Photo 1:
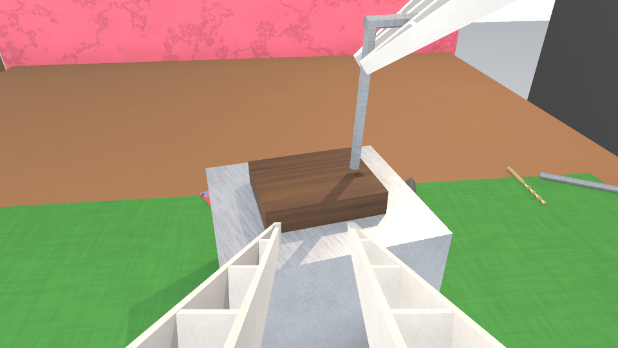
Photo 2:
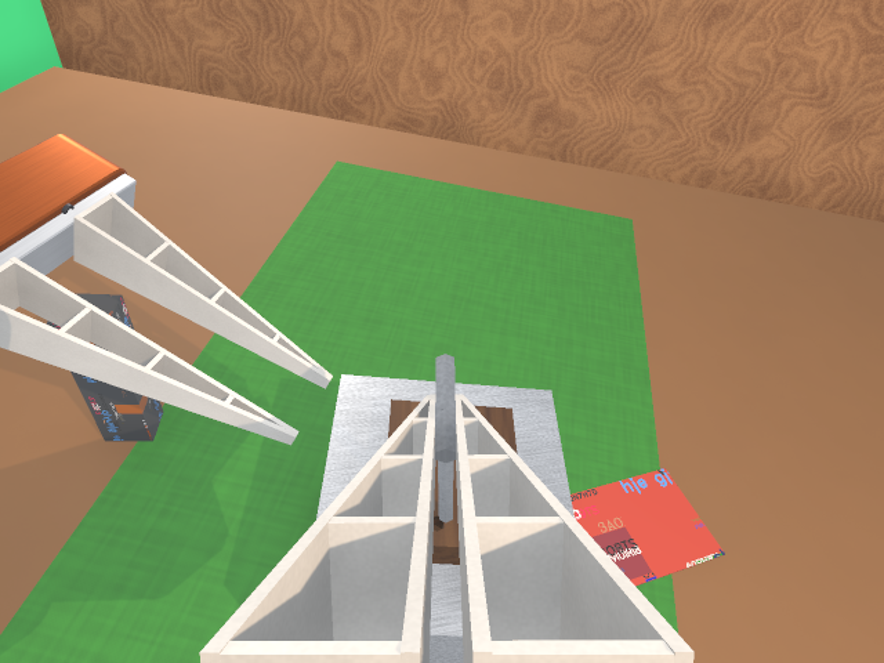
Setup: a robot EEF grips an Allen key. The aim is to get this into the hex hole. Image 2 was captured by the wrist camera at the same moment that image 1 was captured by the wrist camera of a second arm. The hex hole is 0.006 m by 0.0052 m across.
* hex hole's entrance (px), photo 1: [358, 174]
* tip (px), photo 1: [354, 167]
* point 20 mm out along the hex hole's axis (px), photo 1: [360, 141]
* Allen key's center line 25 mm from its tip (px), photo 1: [359, 127]
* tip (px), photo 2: [445, 516]
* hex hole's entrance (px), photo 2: [437, 523]
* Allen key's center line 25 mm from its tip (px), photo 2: [445, 477]
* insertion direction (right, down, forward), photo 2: [-0.11, 0.72, 0.69]
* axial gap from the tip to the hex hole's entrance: 0.003 m
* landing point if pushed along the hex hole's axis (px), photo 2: [444, 520]
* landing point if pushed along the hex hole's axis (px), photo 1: [354, 172]
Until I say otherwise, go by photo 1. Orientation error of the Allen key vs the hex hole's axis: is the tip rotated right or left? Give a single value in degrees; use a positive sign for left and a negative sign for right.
+2.7
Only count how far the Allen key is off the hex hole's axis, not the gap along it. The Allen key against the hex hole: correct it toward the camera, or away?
toward the camera
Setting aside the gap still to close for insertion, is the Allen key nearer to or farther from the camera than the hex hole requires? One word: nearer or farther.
farther
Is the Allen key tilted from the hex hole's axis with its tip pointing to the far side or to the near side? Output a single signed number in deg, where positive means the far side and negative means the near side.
+6.3
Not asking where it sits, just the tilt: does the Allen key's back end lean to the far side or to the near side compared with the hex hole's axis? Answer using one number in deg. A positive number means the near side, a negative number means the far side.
+6.3
